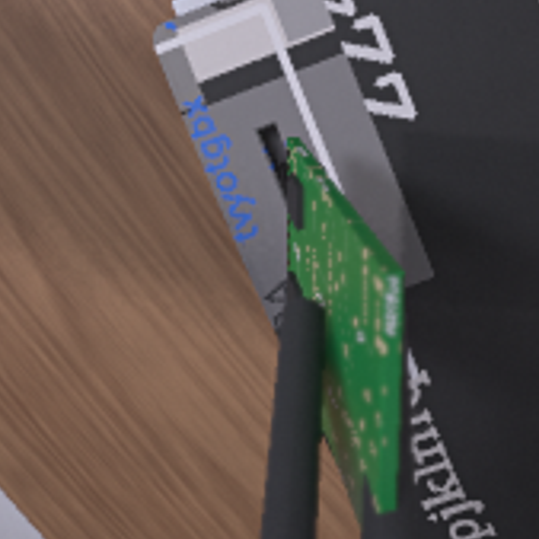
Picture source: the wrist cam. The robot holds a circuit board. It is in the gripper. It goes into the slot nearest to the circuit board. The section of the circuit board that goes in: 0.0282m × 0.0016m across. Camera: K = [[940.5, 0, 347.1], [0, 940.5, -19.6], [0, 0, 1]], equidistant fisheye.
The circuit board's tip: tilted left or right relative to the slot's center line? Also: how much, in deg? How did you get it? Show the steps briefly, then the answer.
Tip at (292, 230)
50 mm back along its center line: (354, 361)
If it were straight, that would be at (240, 368)
The difference has a component of 103.9 px right
At about 10.43 px/mm, that's 103.9 / 10.43 = 10.0 mm
Its tail end leans asin(10.0 / 50) = 12° that way, so its tip points left
Answer: 12° left
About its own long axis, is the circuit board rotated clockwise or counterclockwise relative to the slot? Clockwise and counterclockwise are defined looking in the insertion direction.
clockwise
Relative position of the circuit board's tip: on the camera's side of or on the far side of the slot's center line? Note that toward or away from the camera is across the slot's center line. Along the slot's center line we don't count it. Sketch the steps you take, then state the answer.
Tip at (292, 230), slot at (300, 209)
Gap along the axis ≈ 17.8 mm
Pushed straight in, it lands at (302, 201)
Its miss has a component of 8.8 px towards the camera
Scale that way ≈ 5.79 px/mm
Offset = 8.8 / 5.79 = 1.5 mm
Answer: camera's side
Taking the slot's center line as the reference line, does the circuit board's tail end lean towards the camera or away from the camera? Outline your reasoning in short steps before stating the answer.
Tip at (292, 230)
50 mm back along its center line: (354, 361)
If it were straight, that would be at (240, 368)
The difference has a component of 39.3 px towards the camera
At about 9.27 px/mm, that's 39.3 / 9.27 = 4.2 mm
Its tail end leans asin(4.2 / 50) = 5° that way, so its tip points away from the camera
Answer: towards
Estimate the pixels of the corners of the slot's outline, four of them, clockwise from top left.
(257, 130), (275, 123), (342, 285), (324, 291)
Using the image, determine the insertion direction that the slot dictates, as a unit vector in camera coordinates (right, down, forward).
[0.04, -0.01, 1.00]
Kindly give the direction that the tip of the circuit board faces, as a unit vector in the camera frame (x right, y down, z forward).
[-0.18, 0.00, 0.98]
